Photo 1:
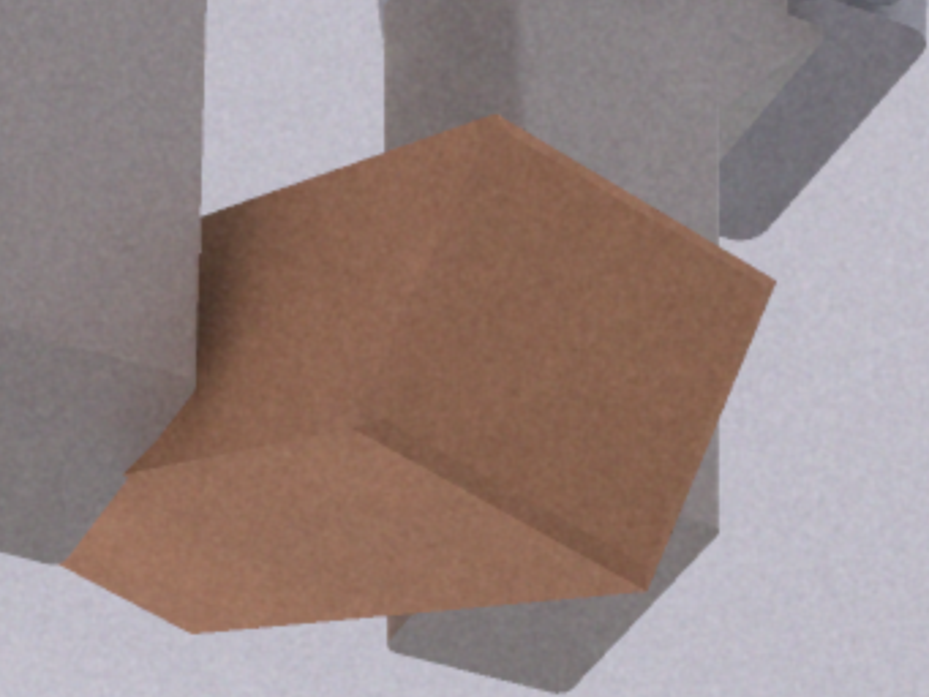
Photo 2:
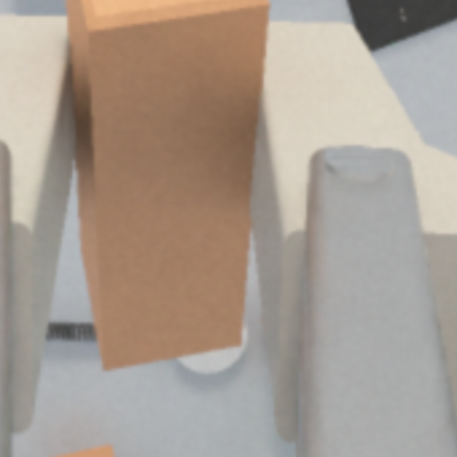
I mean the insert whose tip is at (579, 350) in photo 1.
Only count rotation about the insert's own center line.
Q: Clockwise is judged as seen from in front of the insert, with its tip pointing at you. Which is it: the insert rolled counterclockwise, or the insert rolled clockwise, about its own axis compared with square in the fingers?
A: Clockwise
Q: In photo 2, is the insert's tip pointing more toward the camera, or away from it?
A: Away
